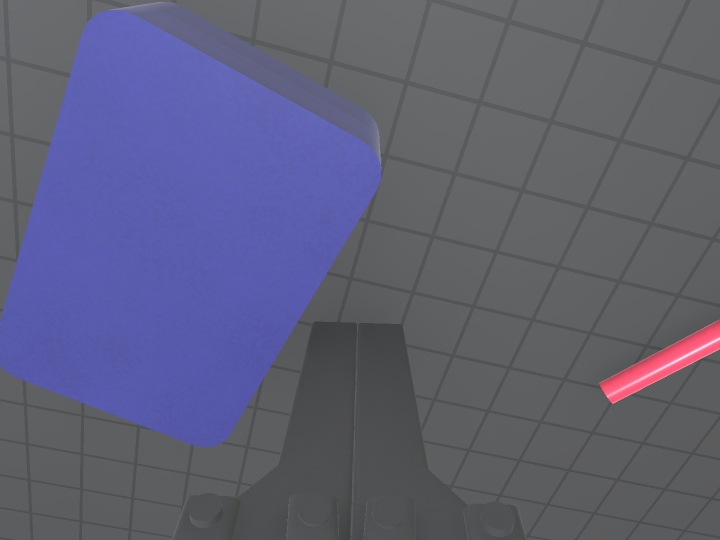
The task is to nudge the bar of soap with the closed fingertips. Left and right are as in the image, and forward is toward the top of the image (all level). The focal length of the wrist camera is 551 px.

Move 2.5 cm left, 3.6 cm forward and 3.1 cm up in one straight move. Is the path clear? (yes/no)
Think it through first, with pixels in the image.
Path of the gripper's tip: (356, 365) to (187, 305)
Height above the table: 0.8 cm to 3.9 cm
After 0.7 cm, a finger hits the bar of soap at (220, 486).
Answer: no
